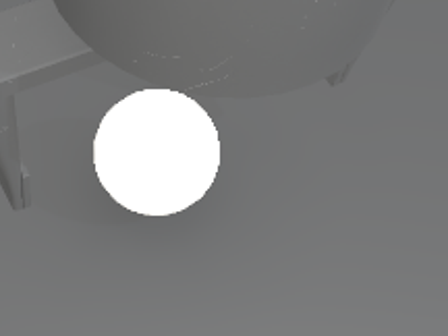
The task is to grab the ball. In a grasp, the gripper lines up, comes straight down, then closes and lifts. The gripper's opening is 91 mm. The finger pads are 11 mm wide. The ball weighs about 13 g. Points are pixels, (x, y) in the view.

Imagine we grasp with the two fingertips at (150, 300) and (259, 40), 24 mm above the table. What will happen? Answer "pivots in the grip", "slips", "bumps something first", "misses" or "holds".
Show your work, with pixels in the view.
Way in: clear.
The fingers overlap it by 8 mm from their tips.
They meet a corner or a slope.
That's too steep for friction to hold.
Answer: slips
